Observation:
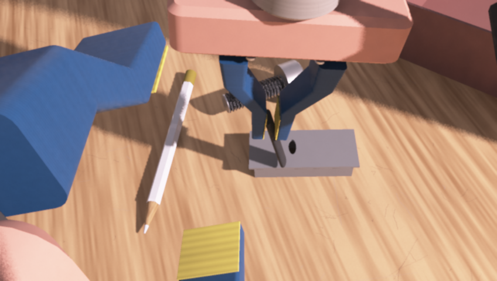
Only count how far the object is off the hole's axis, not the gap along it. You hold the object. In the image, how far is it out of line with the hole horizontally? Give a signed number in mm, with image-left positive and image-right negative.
+6.5 mm
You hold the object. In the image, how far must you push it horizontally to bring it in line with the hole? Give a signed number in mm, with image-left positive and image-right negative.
-6.5 mm
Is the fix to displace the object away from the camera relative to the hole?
Yes
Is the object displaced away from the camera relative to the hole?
No
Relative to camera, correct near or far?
Far
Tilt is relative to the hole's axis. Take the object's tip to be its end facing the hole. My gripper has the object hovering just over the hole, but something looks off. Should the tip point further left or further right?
Further left.
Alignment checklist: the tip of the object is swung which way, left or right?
right
